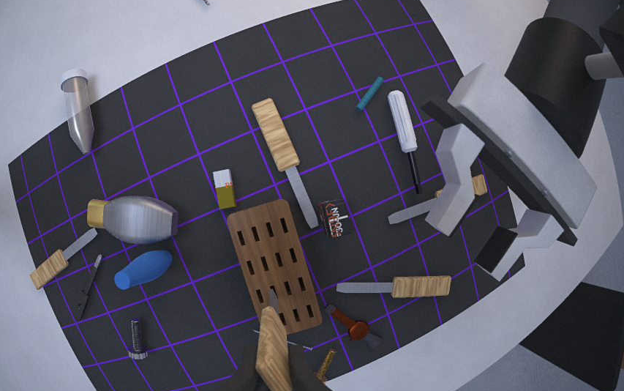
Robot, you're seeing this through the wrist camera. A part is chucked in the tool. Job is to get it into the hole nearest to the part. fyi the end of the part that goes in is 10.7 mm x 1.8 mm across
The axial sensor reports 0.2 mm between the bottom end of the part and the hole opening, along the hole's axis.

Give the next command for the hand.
Turn the part 11° clockwise, as seen from its rear end. Then slide it straight in.
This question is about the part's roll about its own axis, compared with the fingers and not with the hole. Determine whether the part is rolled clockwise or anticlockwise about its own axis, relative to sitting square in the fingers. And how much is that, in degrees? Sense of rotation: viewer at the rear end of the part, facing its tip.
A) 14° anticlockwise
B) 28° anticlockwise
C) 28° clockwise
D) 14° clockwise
B
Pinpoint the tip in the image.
(273, 292)
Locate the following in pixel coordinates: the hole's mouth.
(273, 292)
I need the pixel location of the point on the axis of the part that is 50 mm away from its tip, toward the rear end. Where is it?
(274, 314)
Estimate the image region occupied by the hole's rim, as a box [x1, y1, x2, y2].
[269, 285, 278, 299]
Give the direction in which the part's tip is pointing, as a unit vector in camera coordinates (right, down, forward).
[-0.01, 0.01, 1.00]
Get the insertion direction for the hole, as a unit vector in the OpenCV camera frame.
[-0.01, 0.01, 1.00]
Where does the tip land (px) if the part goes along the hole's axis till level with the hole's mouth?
(273, 292)
